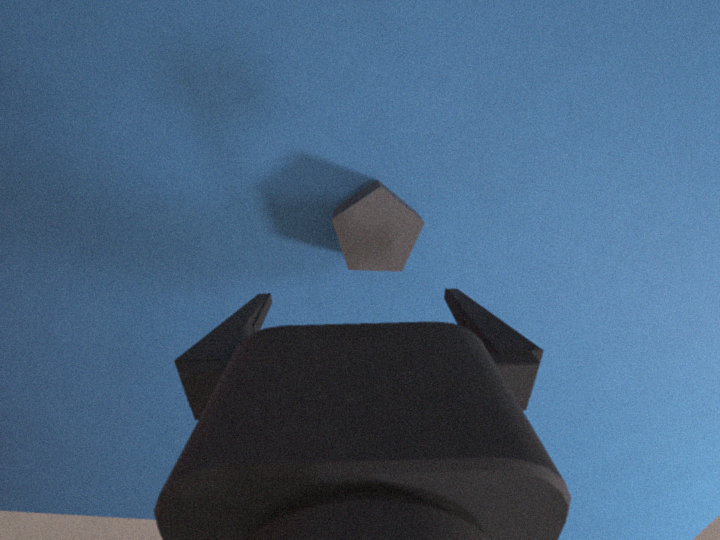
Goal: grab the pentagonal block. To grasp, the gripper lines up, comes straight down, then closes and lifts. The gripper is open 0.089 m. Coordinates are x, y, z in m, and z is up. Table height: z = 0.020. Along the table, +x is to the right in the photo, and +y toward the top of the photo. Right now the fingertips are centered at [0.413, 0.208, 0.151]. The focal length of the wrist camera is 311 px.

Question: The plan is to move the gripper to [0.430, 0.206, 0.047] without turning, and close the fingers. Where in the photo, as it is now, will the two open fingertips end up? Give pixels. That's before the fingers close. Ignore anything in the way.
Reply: [324, 236] and [432, 233]

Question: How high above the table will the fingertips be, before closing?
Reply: 0.027 m

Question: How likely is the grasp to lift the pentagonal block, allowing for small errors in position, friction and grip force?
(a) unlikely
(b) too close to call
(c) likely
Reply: c

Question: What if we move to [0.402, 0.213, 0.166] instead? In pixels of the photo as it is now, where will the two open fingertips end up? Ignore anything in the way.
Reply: [240, 303] and [431, 298]

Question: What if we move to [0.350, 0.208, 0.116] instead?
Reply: [182, 270] and [327, 266]
